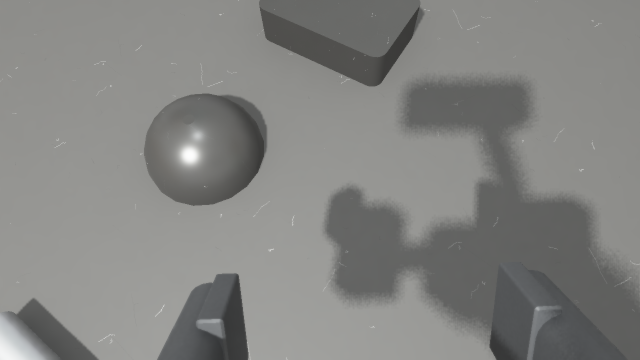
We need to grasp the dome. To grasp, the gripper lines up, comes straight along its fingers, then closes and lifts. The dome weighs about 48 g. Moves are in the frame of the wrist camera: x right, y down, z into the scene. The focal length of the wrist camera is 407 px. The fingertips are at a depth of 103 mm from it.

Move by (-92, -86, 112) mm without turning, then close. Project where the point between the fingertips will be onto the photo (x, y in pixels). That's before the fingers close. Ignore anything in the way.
(169, 80)

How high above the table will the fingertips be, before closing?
38 mm

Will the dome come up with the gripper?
No
